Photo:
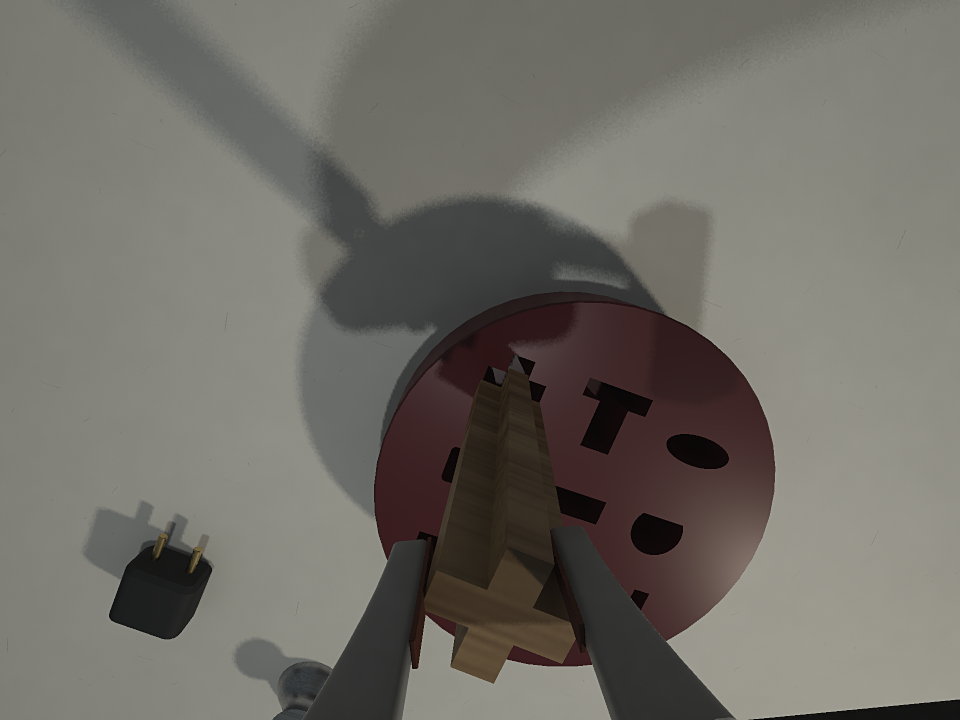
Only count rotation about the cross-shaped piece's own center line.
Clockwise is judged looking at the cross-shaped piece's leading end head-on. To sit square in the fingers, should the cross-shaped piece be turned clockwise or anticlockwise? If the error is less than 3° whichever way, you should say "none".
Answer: Clockwise
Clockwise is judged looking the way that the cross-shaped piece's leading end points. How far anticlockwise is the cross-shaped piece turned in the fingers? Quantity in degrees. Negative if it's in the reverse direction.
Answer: -26
